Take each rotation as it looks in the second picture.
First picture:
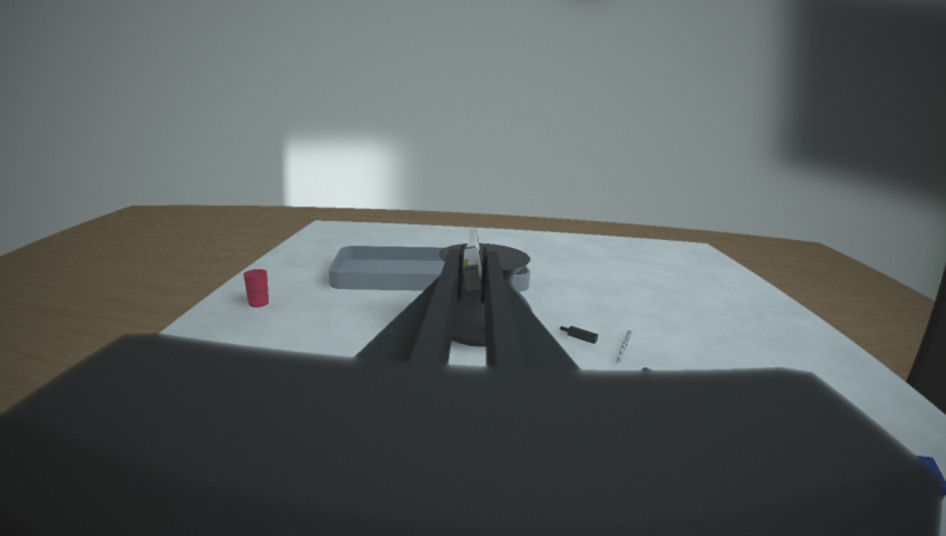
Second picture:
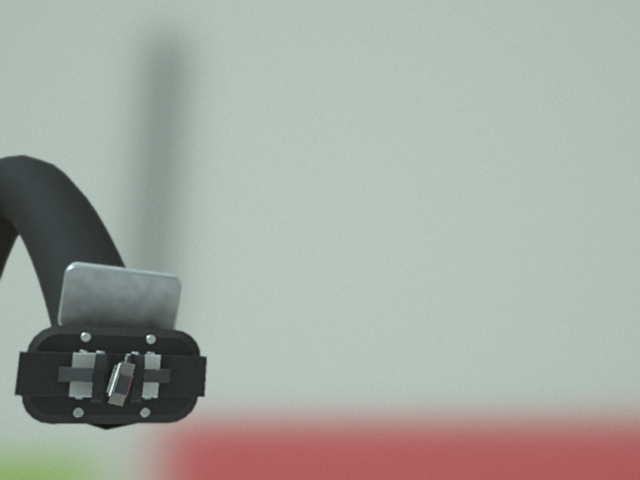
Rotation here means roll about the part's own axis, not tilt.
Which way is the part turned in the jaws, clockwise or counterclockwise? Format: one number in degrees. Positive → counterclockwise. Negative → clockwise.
-13
